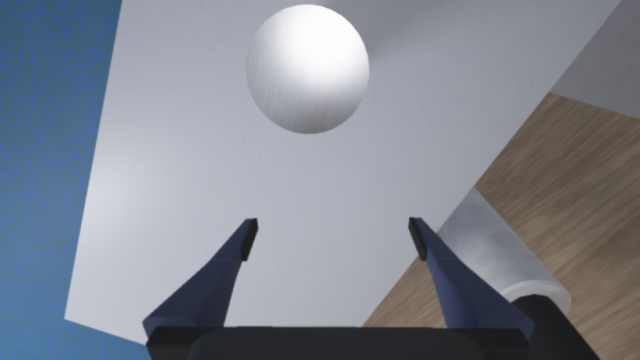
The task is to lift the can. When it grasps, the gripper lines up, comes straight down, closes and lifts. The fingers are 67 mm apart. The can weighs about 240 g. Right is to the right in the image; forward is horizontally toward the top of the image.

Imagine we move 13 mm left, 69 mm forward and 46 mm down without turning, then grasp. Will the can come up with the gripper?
Yes.

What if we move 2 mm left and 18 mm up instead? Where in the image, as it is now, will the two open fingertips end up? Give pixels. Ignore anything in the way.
(243, 247) and (412, 246)

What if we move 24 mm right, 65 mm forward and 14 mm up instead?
(307, 75) and (522, 70)

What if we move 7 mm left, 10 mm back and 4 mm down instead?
(247, 236) and (388, 236)

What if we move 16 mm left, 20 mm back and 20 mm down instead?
(238, 232) and (364, 232)
